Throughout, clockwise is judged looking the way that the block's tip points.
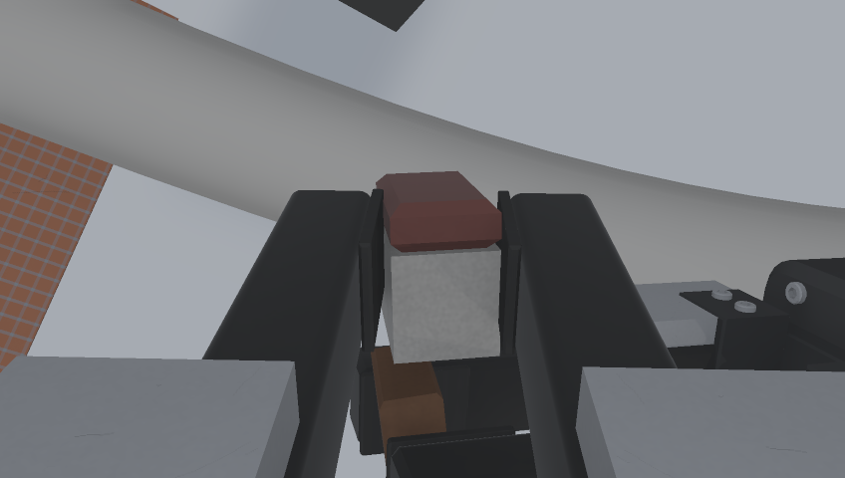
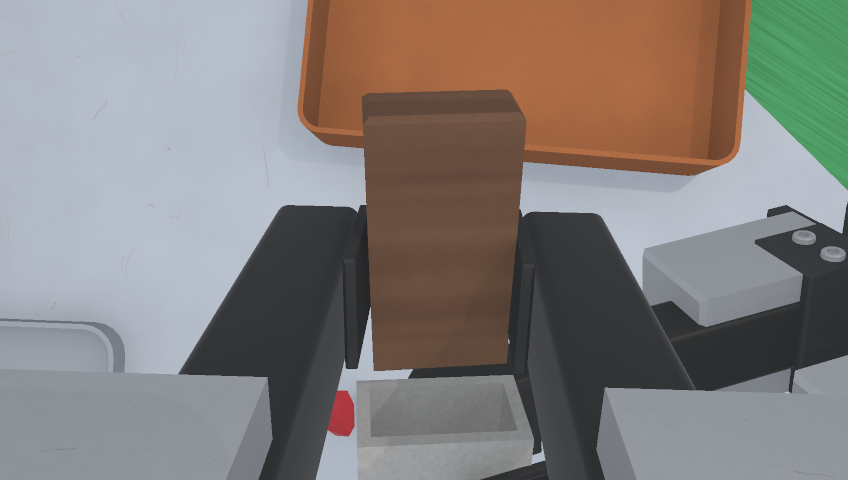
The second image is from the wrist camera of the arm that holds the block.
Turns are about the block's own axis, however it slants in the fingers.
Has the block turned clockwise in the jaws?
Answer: No
